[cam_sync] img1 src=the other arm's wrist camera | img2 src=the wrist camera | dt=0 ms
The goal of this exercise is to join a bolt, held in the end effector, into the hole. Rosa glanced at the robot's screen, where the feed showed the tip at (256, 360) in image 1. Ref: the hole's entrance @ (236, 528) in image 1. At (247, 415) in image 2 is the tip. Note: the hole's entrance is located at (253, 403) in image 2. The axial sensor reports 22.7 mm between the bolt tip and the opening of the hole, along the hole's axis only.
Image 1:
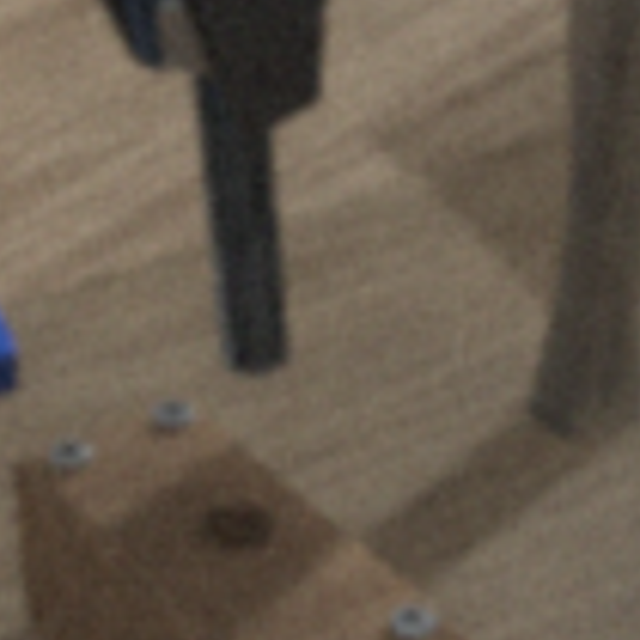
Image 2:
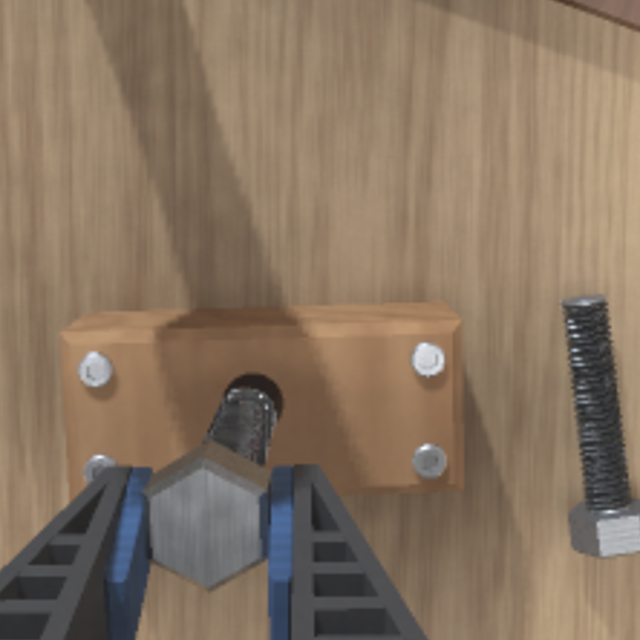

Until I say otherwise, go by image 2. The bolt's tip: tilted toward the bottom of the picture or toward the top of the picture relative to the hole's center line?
up

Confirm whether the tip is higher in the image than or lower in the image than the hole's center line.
higher

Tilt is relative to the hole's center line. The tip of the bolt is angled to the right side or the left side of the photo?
It is angled to the right side.

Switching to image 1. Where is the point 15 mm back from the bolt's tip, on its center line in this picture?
(244, 239)

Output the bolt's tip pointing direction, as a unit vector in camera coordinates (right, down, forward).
[0.09, 0.74, 0.67]

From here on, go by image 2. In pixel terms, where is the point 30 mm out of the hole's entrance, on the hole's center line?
(243, 447)

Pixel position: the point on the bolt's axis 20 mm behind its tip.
(230, 460)

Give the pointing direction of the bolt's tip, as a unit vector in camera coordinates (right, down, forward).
[0.04, -0.21, 0.98]

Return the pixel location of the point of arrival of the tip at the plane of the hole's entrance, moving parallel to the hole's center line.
(253, 386)

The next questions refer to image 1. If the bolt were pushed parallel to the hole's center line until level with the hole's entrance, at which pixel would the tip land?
(255, 521)
